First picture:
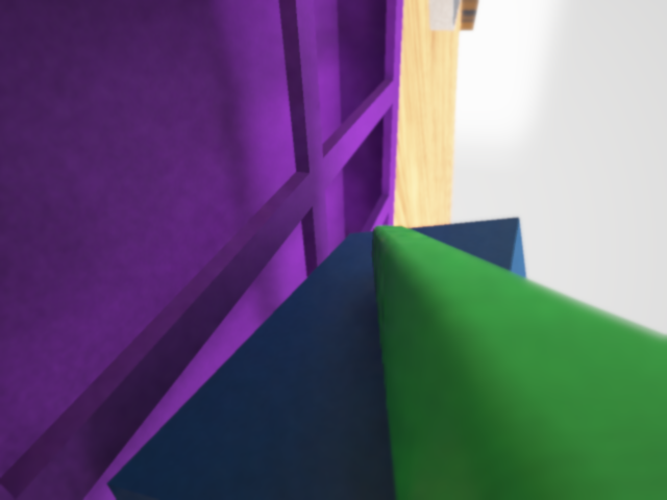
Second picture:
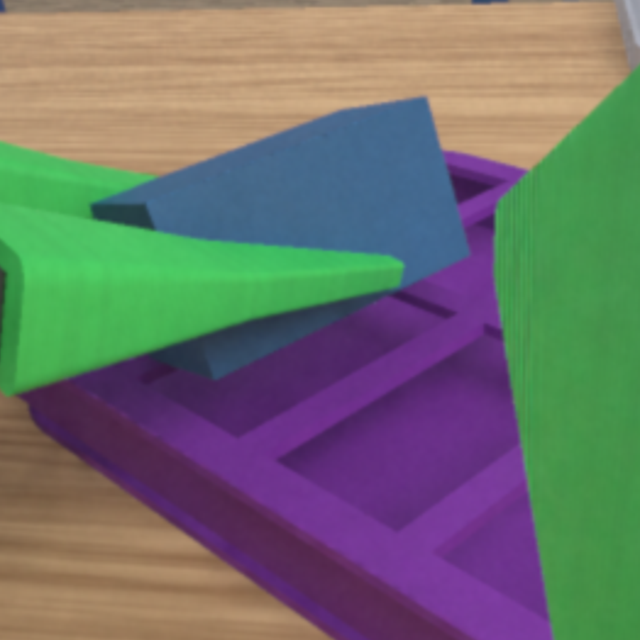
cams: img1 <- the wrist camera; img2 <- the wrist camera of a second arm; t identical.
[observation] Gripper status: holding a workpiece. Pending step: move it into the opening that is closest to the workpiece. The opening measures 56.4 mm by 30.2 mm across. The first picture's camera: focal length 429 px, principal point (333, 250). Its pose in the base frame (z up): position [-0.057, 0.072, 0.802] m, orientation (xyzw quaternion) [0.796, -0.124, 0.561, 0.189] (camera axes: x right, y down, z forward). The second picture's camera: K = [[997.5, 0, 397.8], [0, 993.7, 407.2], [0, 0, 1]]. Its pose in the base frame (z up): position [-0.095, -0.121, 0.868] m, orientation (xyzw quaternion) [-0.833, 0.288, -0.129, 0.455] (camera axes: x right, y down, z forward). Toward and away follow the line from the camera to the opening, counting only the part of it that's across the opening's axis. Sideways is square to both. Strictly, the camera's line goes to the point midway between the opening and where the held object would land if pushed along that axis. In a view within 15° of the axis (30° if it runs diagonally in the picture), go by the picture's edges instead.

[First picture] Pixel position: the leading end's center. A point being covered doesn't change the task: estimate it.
(302, 394)

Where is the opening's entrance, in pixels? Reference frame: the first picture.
(250, 382)

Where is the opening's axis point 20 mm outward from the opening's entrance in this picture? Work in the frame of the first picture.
(378, 418)

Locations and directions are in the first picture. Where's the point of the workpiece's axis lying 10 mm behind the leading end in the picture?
(363, 401)

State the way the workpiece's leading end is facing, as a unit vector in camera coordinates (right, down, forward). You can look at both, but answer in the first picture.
[-0.87, 0.07, 0.48]

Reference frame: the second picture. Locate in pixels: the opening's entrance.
(303, 344)

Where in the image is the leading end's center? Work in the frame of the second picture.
(310, 307)

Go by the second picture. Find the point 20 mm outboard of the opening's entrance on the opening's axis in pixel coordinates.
(291, 248)

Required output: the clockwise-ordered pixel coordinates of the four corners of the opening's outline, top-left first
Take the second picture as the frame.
(134, 378), (353, 272), (458, 312), (237, 438)

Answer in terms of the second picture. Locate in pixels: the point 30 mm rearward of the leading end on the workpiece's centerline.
(257, 150)

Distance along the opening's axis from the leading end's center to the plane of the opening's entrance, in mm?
8 mm

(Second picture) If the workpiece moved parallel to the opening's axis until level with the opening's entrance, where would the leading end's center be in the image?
(314, 344)

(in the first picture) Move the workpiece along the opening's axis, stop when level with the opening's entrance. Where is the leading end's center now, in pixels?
(256, 381)

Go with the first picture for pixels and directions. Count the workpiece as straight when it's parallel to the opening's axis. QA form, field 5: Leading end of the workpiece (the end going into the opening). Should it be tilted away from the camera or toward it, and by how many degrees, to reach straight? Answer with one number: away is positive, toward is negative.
-16°

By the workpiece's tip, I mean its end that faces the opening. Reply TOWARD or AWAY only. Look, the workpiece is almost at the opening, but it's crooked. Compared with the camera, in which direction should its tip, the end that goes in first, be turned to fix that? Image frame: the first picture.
TOWARD

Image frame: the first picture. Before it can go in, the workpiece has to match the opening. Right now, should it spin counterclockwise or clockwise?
counterclockwise

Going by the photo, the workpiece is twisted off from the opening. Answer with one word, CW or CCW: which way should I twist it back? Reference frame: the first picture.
CCW

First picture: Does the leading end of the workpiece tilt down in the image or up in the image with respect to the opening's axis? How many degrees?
Down, 8°

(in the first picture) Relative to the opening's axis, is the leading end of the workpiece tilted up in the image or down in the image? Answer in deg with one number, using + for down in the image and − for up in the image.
8

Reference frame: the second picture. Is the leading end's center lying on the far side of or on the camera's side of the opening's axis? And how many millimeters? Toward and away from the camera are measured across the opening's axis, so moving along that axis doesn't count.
0 mm

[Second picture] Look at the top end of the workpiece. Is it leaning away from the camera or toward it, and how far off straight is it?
Away from the camera, 12 degrees

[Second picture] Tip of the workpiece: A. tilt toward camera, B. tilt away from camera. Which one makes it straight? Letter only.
B

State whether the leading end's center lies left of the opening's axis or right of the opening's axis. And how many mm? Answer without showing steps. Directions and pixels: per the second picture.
Right, 2 mm

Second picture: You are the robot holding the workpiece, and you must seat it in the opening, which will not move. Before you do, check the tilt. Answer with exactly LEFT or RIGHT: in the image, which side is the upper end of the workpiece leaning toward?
LEFT
